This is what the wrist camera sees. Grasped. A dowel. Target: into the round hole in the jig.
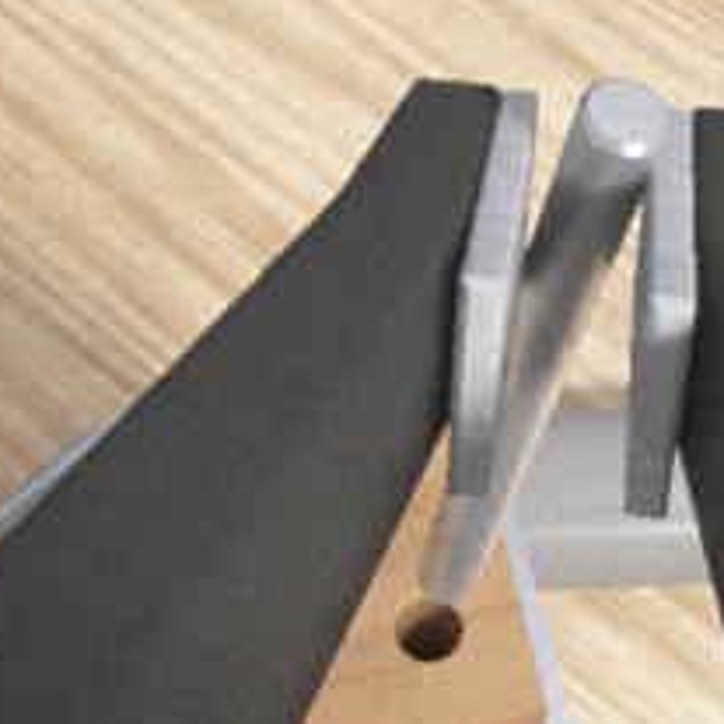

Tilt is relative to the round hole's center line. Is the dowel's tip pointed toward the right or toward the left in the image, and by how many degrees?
Toward the left, 8°

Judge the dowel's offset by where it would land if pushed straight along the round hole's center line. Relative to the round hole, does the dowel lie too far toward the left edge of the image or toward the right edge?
It lies too far toward the right edge.

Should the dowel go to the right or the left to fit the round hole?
It should go to the left.

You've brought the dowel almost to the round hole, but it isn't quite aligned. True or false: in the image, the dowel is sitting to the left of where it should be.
False
